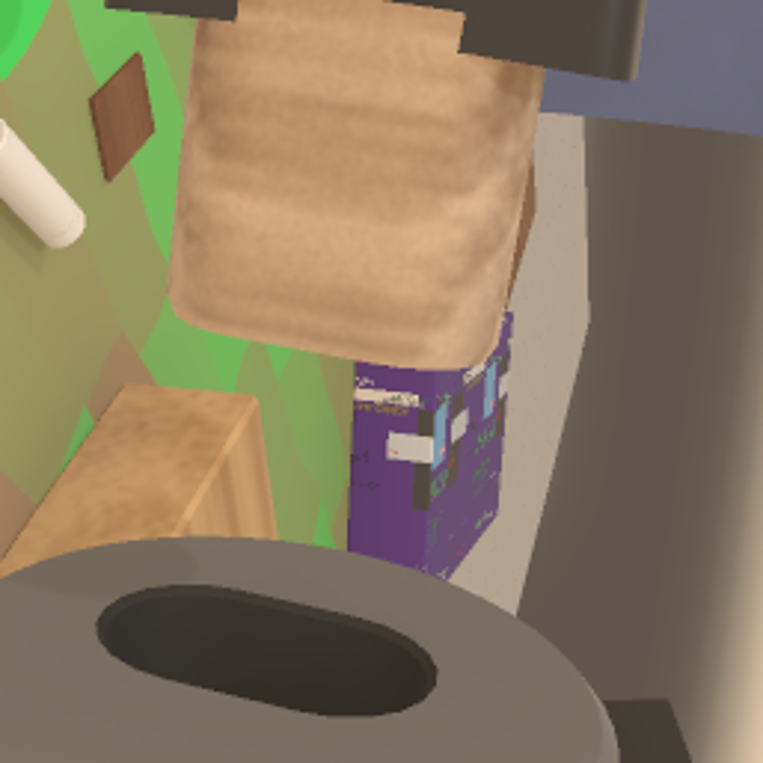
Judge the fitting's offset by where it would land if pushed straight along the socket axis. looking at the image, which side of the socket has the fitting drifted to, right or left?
right
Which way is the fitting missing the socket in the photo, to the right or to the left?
It's missing it to the right.
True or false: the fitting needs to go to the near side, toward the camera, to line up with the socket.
True
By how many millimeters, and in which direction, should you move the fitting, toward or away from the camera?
7 mm toward the camera
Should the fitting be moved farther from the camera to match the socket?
No
